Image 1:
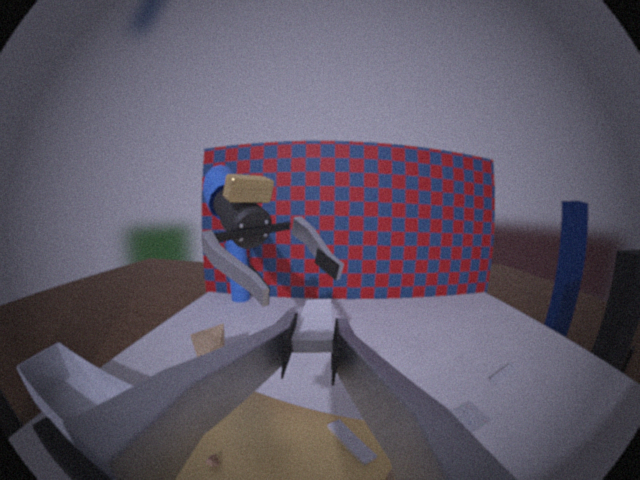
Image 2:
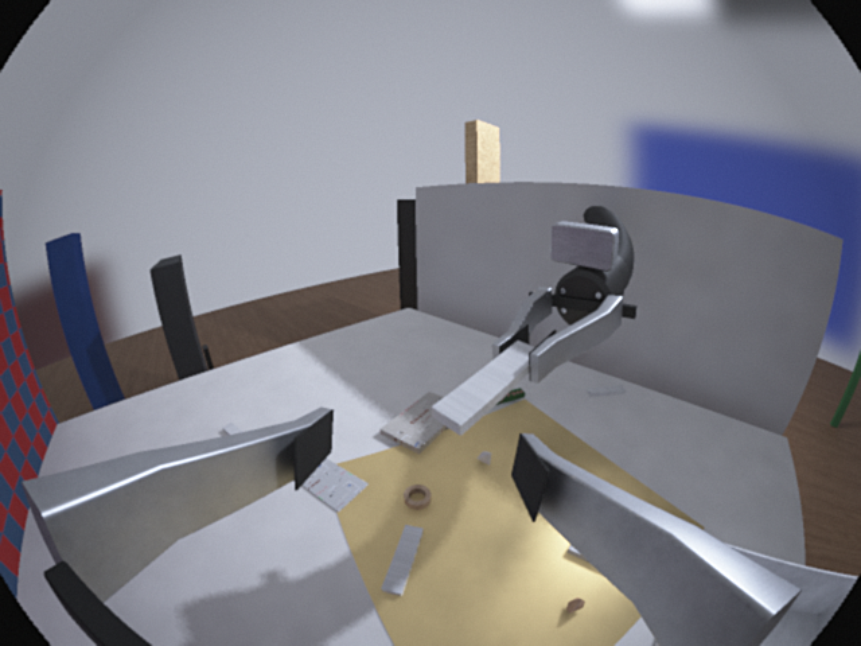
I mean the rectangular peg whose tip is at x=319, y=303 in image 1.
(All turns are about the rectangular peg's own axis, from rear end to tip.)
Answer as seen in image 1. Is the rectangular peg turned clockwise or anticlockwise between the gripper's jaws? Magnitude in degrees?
10° anticlockwise
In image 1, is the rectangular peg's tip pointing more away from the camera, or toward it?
Away
